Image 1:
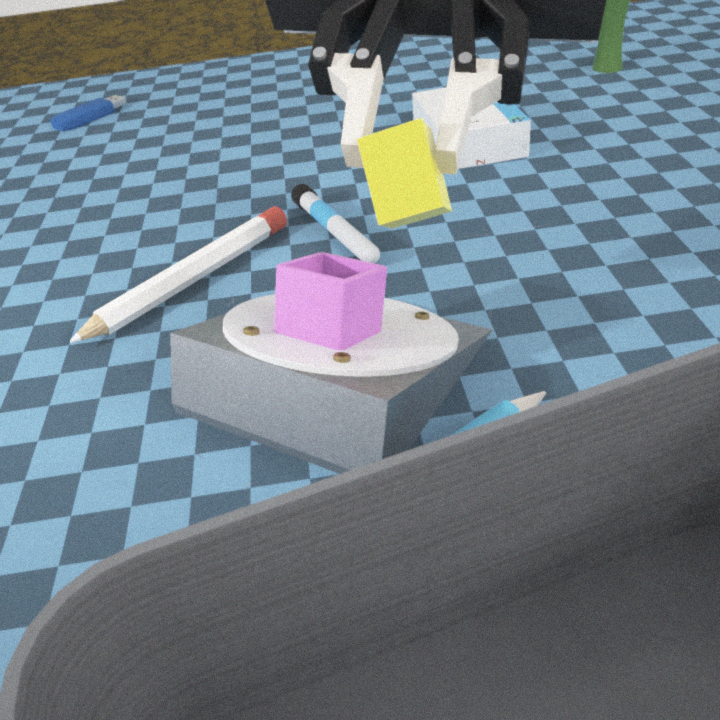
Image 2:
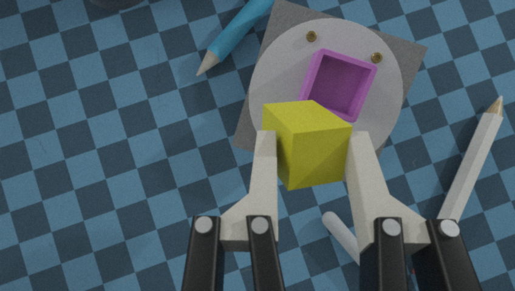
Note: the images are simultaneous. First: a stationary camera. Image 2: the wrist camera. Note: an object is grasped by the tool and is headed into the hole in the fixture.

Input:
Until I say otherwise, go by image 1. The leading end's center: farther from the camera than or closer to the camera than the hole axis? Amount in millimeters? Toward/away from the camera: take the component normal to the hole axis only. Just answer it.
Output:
farther, 11.0 mm
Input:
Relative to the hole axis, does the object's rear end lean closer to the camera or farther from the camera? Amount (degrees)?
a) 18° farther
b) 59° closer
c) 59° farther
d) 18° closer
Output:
a
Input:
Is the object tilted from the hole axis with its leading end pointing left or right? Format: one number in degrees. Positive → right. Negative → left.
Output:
19
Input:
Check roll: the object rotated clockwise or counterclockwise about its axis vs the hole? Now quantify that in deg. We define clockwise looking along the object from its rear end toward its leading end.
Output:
counterclockwise, 17°
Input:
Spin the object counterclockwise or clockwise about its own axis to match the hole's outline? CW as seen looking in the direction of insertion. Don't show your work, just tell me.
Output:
clockwise
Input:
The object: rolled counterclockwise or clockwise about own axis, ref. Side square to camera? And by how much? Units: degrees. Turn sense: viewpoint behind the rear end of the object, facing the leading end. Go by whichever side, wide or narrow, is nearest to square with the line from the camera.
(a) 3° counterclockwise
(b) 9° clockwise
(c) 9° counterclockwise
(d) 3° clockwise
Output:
b
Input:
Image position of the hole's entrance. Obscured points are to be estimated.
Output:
(333, 265)
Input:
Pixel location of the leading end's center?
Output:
(416, 218)
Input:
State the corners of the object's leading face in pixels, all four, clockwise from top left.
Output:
(378, 225), (443, 206), (452, 211), (392, 228)
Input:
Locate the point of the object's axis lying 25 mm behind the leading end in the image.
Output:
(398, 144)
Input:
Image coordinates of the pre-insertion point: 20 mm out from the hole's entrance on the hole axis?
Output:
(337, 204)
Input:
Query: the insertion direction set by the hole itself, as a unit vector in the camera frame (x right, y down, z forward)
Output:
[-0.08, 0.93, 0.36]
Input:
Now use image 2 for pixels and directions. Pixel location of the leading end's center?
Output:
(286, 126)
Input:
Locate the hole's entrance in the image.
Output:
(338, 86)
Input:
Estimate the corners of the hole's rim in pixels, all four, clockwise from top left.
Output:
(323, 54), (371, 69), (352, 117), (306, 102)
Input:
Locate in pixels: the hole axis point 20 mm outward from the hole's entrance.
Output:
(348, 89)
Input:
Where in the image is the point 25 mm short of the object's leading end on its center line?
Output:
(315, 154)
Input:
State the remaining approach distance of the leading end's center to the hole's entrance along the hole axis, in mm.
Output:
15.8 mm
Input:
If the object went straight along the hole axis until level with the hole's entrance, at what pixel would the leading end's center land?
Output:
(285, 120)
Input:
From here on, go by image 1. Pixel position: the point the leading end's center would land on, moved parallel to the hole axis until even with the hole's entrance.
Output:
(411, 264)
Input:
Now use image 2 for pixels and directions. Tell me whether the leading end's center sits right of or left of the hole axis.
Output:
left
